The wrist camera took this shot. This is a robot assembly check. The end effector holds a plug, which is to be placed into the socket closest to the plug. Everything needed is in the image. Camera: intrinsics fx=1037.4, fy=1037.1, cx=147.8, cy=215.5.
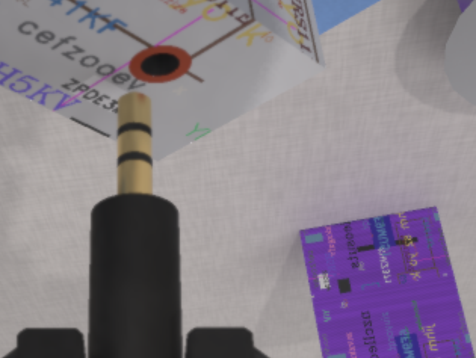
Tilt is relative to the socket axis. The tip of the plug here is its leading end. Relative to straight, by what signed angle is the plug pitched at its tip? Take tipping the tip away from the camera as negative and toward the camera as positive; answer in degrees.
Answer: -3.0°
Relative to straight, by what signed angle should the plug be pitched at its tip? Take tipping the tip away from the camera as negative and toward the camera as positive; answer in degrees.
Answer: +3.0°
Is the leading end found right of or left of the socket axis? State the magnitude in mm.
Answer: 3.0 mm left
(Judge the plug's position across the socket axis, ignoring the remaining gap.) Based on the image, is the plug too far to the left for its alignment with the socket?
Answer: Yes
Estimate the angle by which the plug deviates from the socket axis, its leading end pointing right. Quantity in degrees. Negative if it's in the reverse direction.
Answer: 4.9
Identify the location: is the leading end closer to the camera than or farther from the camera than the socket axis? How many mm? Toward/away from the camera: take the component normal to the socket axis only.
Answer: 2.1 mm farther
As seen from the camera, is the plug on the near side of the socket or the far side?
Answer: far
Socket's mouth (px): [160, 64]
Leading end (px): [134, 98]
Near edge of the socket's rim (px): [159, 52]
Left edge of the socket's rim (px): [140, 66]
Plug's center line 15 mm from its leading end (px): [134, 224]
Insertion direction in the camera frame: [-0.10, -0.88, 0.46]
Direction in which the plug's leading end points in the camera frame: [-0.01, -0.86, 0.50]
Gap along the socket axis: 2.4 mm
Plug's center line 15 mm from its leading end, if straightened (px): [148, 227]
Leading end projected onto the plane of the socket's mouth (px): [132, 79]
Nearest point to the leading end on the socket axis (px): [162, 83]
